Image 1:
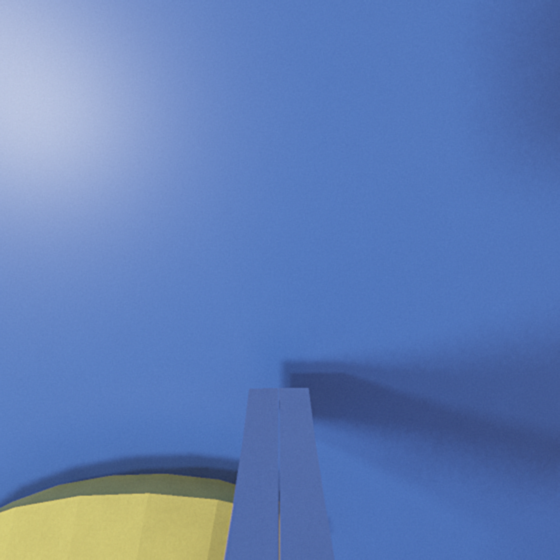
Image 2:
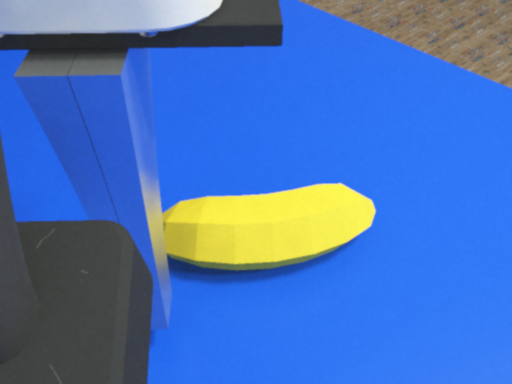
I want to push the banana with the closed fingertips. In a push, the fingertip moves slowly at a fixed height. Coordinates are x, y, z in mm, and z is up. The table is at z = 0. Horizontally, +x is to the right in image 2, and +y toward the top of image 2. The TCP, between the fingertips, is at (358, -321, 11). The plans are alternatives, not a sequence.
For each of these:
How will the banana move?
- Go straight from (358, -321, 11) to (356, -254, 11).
It slides, and turns clockwise by about 30° (seen from above).
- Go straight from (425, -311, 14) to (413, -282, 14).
It slides, and turns counterclockwise by about 5° (seen from above).
